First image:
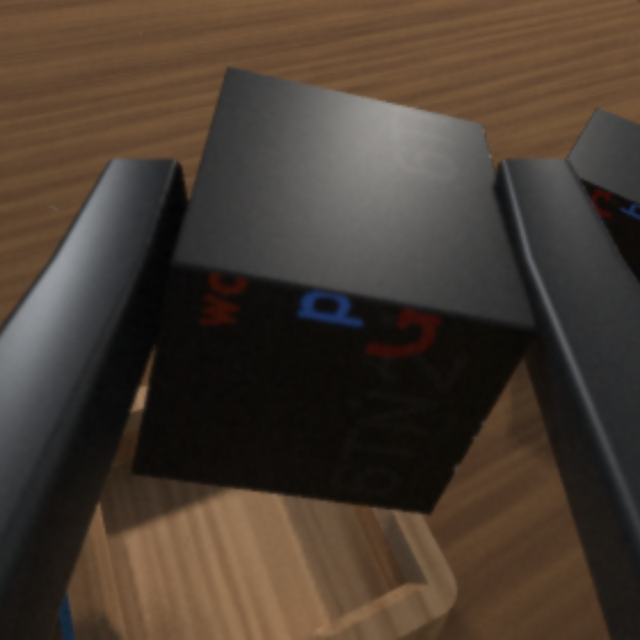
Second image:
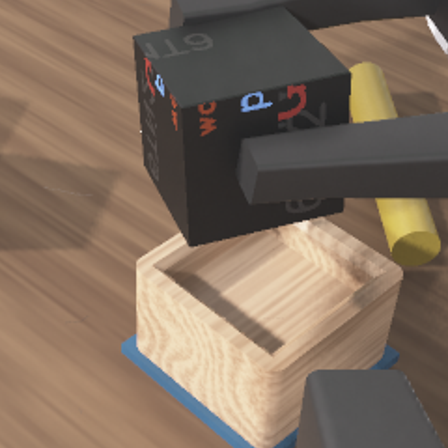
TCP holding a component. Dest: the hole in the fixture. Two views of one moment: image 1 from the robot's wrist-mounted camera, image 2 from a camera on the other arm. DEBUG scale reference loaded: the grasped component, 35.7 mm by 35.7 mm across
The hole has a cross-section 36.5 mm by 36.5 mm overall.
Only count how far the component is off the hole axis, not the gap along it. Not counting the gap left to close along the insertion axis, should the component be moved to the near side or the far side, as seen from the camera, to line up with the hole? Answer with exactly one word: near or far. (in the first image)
near

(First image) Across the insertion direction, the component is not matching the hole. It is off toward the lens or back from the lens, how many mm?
Back from the lens, 7 mm.

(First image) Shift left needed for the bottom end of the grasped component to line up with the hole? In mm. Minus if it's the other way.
5

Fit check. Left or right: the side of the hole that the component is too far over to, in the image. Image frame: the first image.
Right

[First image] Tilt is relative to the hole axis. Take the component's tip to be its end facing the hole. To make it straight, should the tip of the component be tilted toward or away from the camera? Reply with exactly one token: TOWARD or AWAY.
AWAY

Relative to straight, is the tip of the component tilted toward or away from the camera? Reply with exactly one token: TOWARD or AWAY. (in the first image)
TOWARD

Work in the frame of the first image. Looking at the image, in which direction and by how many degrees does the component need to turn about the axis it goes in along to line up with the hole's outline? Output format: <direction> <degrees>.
counterclockwise 26

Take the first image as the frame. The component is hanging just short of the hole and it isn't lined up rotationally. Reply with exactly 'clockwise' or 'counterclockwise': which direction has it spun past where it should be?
clockwise
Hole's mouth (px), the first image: [241, 504]
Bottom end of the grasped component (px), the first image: [294, 368]
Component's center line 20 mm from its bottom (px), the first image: [329, 265]
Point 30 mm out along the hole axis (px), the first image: [251, 378]
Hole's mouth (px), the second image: [268, 268]
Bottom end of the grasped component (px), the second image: [239, 188]
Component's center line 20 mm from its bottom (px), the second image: [237, 112]
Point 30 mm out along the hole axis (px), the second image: [279, 173]
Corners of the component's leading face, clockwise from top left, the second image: [144, 166], [282, 136], [343, 212], [189, 248]
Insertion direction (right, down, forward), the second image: [0.02, 0.70, 0.71]
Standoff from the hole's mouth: 23 mm
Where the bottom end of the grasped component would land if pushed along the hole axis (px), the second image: [233, 259]
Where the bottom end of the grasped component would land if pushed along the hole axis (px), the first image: [282, 459]

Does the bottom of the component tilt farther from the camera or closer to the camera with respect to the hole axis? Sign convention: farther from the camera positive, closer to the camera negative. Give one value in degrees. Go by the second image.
-6

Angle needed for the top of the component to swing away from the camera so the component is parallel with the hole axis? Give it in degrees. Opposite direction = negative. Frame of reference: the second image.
-6

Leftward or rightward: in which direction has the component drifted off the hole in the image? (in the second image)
Leftward

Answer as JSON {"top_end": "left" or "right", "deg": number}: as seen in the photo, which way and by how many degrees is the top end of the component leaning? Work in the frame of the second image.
{"top_end": "left", "deg": 5}

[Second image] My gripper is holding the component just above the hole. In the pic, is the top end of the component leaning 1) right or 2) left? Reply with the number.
2
